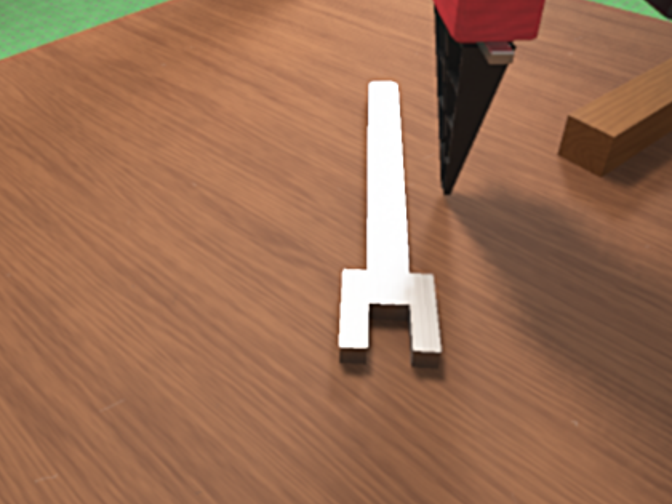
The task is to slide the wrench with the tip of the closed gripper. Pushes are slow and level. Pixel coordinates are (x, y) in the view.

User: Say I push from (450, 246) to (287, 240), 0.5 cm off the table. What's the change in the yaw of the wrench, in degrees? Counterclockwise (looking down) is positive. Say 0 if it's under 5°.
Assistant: -28
